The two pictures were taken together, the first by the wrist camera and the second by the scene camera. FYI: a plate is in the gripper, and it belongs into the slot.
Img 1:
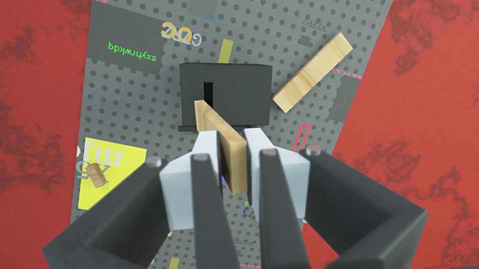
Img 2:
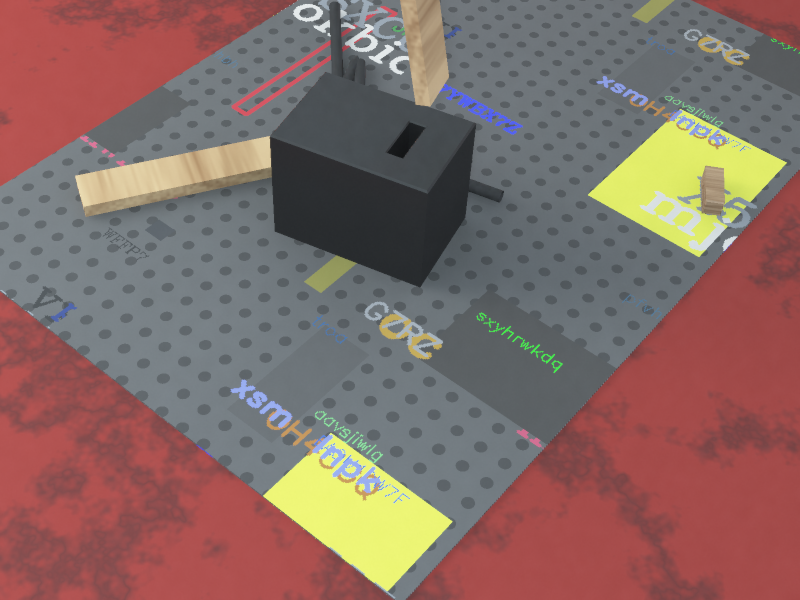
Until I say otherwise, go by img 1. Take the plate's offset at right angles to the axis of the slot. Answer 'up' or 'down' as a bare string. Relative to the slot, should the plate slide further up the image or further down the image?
up
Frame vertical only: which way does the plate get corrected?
Toward the top
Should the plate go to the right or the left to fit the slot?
It should go to the right.
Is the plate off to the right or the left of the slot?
It's off to the left.
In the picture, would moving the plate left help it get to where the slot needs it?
No
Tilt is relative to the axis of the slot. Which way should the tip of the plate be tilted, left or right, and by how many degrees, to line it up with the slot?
Right, 11 degrees
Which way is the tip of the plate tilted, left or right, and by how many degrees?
Left, 11 degrees
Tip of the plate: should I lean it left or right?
Right.
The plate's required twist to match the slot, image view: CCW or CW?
CW
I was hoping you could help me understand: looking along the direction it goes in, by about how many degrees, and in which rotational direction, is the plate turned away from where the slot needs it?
4° counterclockwise
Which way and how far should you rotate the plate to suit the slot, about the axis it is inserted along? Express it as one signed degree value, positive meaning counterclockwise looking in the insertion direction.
-4°
